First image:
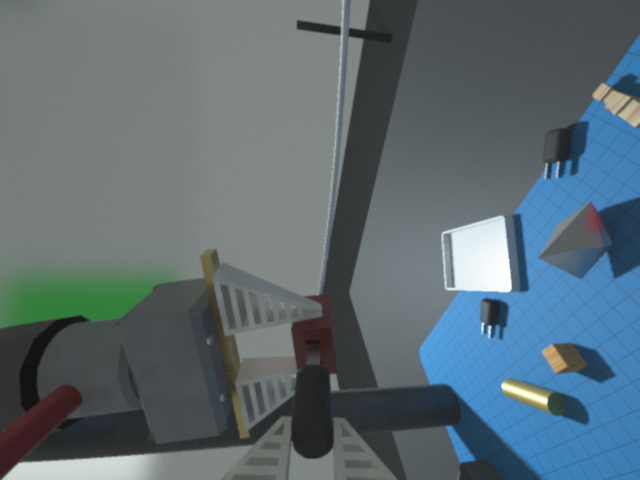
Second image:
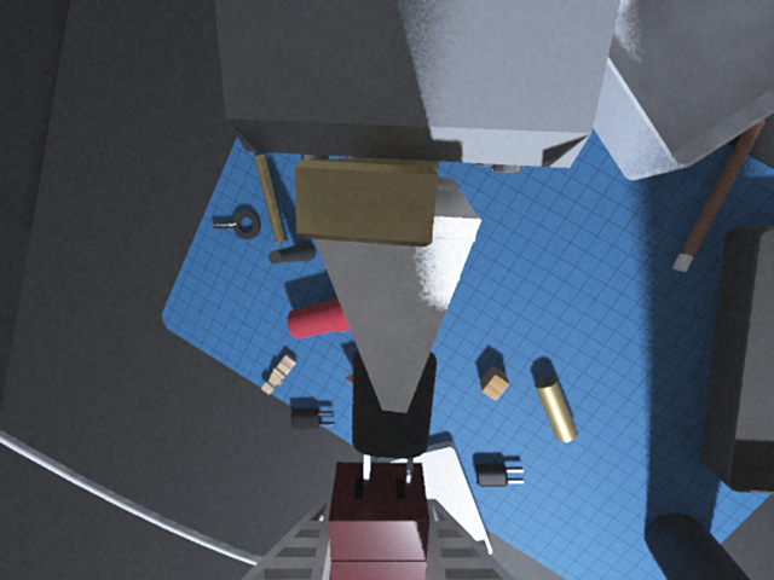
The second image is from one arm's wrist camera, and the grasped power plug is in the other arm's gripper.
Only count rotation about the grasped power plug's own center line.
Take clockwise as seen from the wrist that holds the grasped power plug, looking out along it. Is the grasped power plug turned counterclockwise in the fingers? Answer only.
Yes
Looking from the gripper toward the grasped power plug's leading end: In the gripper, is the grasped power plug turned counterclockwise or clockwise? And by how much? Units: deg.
5° counterclockwise
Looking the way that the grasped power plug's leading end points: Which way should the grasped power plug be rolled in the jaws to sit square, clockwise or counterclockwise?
Clockwise
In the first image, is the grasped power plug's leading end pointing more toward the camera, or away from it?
Away
